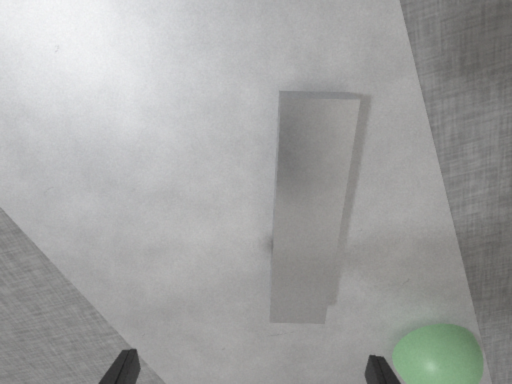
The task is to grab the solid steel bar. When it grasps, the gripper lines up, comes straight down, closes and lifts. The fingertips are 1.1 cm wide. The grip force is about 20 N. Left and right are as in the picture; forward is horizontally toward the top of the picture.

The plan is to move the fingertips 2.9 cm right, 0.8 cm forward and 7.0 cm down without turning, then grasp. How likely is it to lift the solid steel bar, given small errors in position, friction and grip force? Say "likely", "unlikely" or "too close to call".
too close to call

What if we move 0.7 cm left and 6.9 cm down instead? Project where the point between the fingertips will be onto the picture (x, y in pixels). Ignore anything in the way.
[242, 244]
